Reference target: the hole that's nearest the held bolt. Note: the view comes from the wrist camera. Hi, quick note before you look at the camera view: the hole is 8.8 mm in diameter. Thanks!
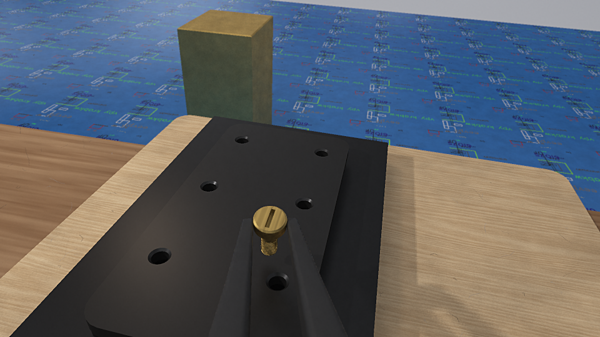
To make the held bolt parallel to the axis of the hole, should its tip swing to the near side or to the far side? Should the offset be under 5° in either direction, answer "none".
near side
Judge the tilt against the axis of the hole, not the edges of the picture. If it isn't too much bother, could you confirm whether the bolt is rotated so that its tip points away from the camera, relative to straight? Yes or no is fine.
Yes
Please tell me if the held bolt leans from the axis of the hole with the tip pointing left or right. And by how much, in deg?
1° left
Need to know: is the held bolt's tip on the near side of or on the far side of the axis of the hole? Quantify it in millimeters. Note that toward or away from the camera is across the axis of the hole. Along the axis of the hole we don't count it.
13 mm to the far side
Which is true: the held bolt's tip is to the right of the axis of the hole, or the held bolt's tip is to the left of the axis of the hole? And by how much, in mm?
4 mm left
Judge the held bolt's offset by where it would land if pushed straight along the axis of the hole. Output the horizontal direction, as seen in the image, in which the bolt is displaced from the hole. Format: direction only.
left
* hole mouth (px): [277, 281]
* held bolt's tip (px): [269, 249]
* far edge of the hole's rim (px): [277, 274]
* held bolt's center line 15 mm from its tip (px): [269, 231]
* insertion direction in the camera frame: [-0.05, 0.83, 0.56]
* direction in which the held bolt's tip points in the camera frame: [-0.07, 0.69, 0.72]
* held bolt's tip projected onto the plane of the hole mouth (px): [269, 260]
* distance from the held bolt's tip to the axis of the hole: 14 mm
